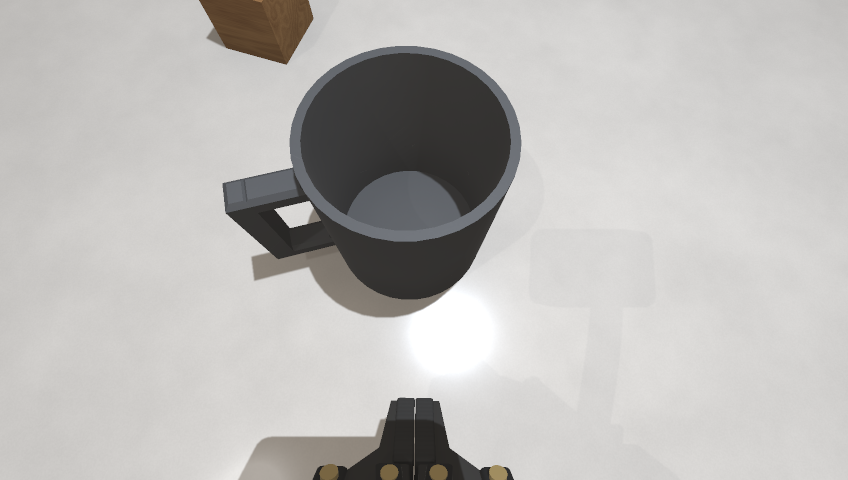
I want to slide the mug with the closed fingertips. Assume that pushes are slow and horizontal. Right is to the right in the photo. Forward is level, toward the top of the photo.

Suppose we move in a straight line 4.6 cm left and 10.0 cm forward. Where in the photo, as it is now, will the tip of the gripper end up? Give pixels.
[308, 157]

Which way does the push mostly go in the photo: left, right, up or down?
up

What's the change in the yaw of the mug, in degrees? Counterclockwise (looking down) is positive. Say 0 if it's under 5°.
-39

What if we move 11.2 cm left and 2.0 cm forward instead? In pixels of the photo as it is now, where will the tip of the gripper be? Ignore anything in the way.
[91, 354]

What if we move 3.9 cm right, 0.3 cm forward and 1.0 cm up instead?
[539, 408]

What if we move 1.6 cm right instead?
[462, 418]

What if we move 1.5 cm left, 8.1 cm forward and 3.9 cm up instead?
[368, 141]

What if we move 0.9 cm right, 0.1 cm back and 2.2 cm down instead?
[438, 414]

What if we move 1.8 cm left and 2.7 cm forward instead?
[365, 334]

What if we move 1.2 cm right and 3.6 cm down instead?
[443, 410]
